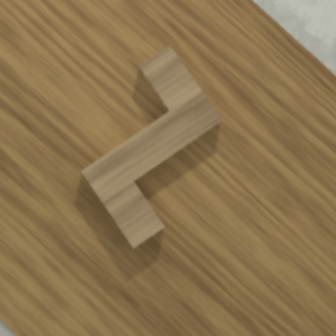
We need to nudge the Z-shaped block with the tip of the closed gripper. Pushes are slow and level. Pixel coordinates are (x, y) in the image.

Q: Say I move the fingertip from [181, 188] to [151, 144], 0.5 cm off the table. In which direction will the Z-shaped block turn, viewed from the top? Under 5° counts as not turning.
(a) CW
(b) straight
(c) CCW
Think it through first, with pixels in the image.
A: In the image, it goes mostly up.
The center of mass is at [151, 146].
The push's line passes through the center of mass.
Pushing up, through the center of mass, slides it with almost no turn.
Answer: b
